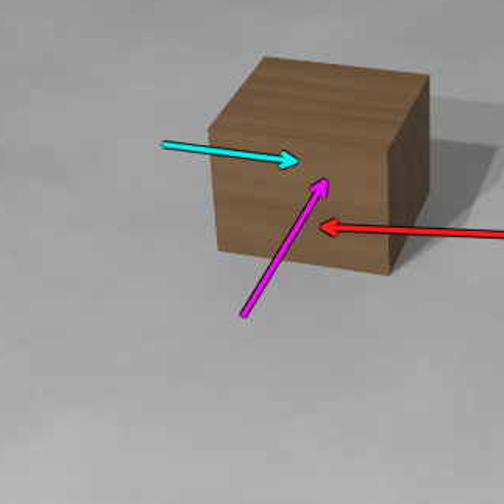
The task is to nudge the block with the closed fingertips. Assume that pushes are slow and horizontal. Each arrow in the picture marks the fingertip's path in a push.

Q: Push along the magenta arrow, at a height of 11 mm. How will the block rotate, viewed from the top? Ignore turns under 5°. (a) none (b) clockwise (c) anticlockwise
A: a
